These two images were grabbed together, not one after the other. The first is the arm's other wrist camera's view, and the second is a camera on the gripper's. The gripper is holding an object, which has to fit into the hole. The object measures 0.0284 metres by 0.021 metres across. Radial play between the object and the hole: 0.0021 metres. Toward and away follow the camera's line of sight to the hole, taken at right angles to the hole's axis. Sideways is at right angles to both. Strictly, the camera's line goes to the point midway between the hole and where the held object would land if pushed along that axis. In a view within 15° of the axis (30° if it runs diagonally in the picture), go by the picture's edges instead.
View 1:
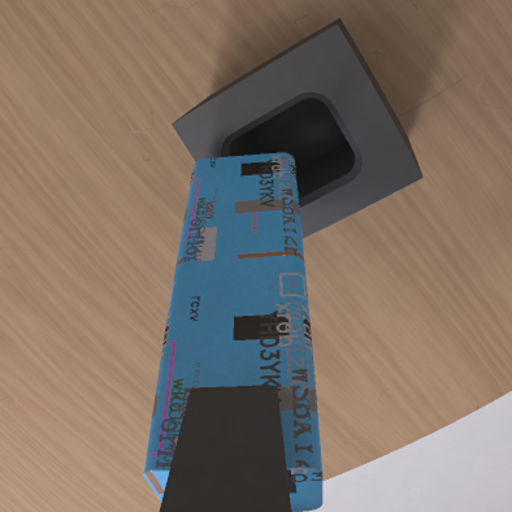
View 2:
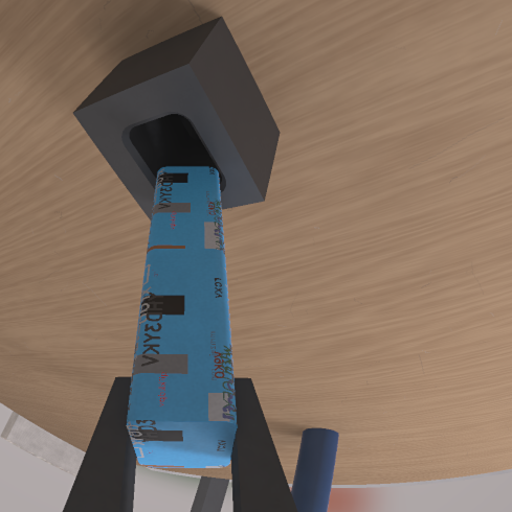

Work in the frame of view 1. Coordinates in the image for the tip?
[246, 186]
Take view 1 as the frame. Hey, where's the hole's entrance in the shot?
[290, 157]
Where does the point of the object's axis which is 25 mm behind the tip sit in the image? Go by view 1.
[244, 245]
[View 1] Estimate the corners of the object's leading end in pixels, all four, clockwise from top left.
[191, 159], [294, 151], [298, 211], [202, 218]
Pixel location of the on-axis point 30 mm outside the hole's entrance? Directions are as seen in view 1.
[276, 195]
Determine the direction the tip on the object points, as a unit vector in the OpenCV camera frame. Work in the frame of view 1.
[0.00, -0.53, 0.85]
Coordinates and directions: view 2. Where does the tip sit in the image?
[188, 200]
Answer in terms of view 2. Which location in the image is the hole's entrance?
[173, 161]
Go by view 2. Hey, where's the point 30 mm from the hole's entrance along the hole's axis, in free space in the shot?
[142, 221]
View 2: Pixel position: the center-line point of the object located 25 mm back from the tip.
[187, 248]
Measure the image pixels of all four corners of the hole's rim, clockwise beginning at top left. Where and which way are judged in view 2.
[121, 133], [180, 112], [225, 188], [167, 201]
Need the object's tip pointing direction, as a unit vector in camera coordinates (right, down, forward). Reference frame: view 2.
[0.00, -0.53, 0.85]
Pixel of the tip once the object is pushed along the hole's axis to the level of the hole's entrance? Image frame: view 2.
[192, 190]
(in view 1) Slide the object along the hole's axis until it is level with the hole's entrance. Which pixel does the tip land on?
[249, 180]
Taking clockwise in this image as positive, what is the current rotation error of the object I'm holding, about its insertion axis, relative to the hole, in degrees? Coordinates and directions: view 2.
+28°
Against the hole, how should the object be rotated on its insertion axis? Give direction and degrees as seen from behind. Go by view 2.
Anticlockwise 28°
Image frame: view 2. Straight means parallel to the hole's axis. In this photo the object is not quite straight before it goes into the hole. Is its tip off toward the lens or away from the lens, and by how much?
Away from the lens, 13°
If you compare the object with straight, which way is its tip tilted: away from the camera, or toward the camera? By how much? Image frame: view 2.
Away from the camera, 13 degrees
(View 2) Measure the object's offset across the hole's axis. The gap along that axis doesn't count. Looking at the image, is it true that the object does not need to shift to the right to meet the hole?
Yes
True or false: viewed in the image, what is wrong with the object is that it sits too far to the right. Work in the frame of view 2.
True
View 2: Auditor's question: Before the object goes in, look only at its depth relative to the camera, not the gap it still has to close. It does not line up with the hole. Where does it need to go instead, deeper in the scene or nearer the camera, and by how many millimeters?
Nearer the camera, 9.3 mm
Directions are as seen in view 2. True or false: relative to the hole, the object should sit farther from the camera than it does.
False
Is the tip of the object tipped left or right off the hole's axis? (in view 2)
left
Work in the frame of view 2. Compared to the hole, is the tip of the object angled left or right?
Left.
